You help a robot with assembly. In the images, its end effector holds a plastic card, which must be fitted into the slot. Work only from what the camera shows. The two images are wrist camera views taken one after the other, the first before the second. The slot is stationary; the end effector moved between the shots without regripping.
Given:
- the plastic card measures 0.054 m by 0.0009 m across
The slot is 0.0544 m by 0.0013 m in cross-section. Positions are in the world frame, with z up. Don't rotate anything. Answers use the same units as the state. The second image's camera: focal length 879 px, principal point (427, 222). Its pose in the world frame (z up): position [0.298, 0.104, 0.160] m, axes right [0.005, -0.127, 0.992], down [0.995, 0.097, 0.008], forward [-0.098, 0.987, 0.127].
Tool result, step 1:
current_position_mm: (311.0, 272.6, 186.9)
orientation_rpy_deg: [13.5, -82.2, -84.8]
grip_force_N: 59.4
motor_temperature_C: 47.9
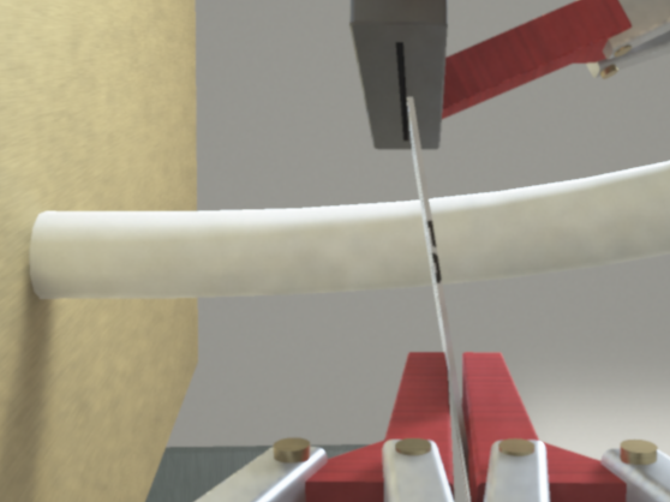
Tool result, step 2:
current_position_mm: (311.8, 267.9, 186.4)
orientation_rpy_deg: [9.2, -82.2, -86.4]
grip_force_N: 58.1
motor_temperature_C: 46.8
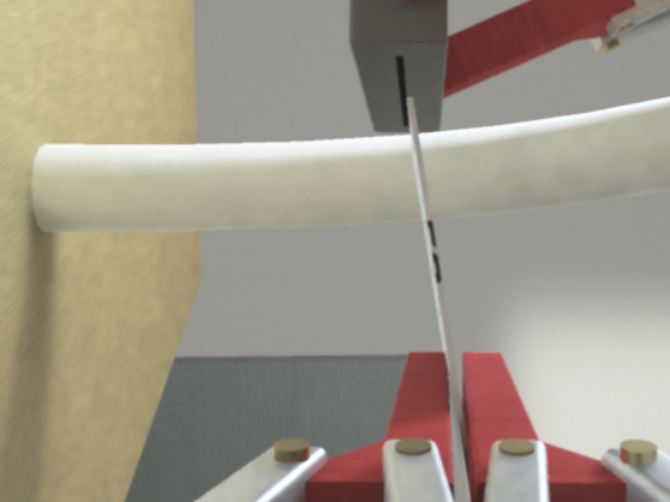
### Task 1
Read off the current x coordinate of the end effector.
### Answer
311.8 mm
